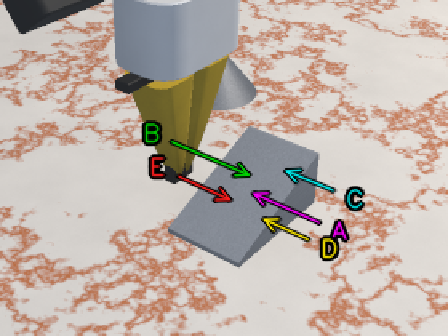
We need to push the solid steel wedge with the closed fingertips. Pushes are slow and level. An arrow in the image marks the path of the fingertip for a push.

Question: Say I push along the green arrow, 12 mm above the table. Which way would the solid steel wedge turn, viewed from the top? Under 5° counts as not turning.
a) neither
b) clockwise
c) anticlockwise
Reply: b

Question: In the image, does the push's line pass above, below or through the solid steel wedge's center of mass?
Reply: Above it

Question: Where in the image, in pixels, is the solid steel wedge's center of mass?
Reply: (255, 191)

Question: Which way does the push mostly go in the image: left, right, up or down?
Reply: right
